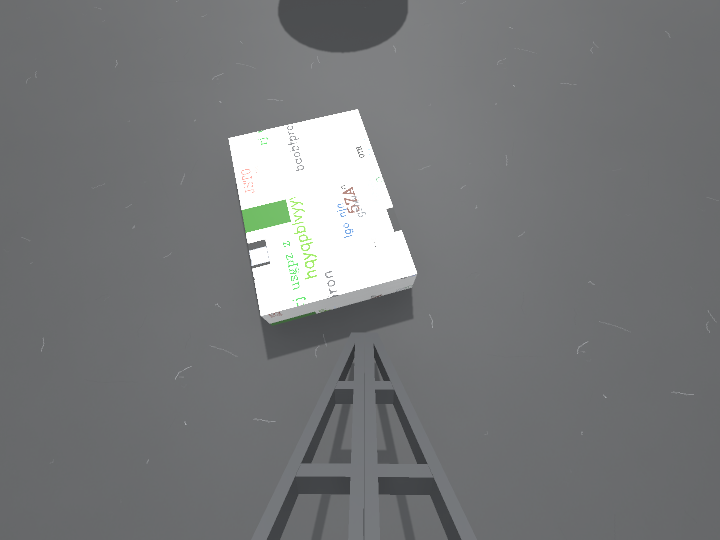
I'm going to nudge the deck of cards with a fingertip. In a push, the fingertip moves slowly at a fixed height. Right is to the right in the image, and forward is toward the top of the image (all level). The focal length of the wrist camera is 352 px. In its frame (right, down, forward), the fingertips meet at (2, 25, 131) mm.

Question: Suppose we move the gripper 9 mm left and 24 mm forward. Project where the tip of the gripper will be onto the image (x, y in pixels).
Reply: (342, 277)

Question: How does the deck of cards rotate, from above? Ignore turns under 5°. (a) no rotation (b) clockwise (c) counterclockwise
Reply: a
